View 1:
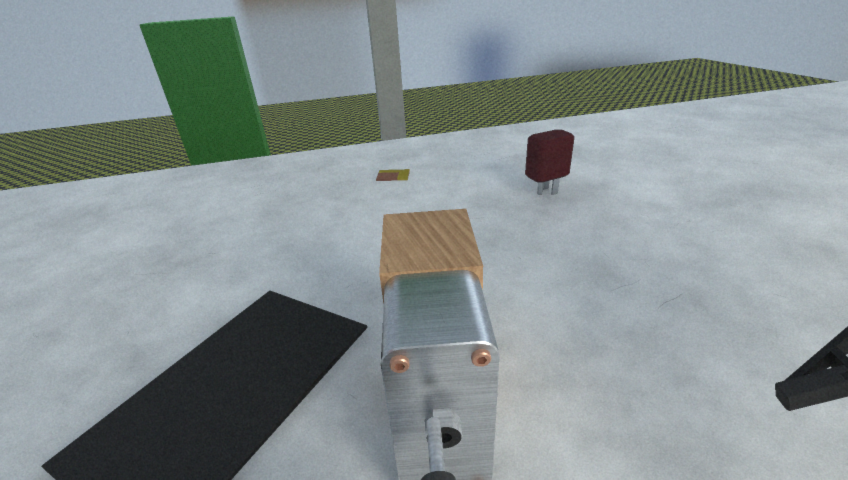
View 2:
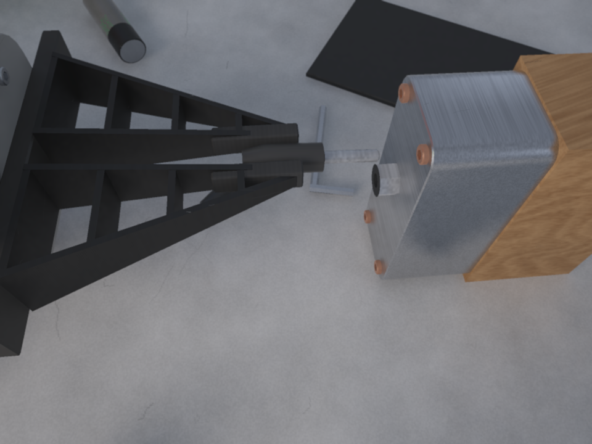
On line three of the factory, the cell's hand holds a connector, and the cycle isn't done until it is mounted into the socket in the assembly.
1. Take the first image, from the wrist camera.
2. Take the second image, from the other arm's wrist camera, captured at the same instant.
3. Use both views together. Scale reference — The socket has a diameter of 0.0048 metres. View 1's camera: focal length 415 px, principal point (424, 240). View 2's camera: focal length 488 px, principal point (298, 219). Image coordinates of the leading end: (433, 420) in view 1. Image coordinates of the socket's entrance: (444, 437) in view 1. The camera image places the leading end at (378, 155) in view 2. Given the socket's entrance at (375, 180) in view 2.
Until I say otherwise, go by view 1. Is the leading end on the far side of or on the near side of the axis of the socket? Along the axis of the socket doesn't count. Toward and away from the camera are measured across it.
Near side
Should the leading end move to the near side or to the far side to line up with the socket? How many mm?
Far side, 9.3 mm
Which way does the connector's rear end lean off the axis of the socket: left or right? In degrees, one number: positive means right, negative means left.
0.2
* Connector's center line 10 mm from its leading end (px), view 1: (435, 452)
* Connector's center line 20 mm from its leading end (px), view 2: (315, 157)
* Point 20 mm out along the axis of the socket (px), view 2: (315, 184)
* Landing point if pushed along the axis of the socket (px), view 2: (379, 155)
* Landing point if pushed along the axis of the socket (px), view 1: (433, 419)
